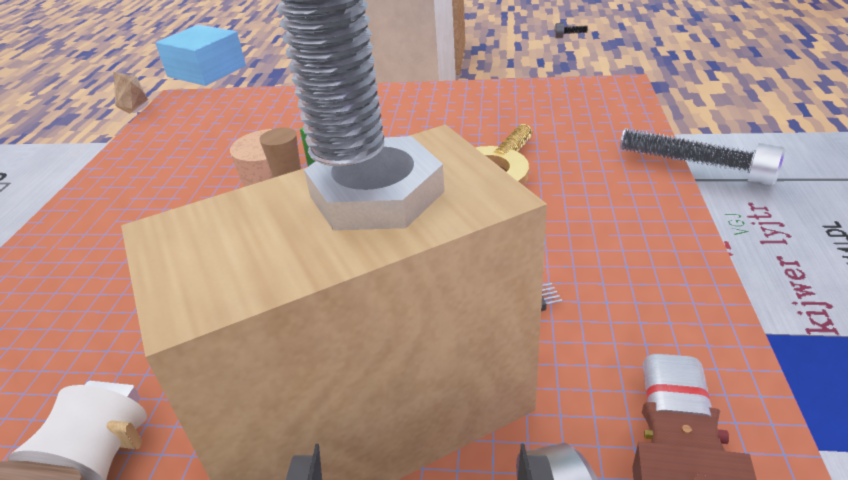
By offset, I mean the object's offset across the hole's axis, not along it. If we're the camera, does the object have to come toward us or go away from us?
toward us
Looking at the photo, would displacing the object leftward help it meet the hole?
No
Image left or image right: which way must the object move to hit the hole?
Image right
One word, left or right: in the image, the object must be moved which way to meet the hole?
right
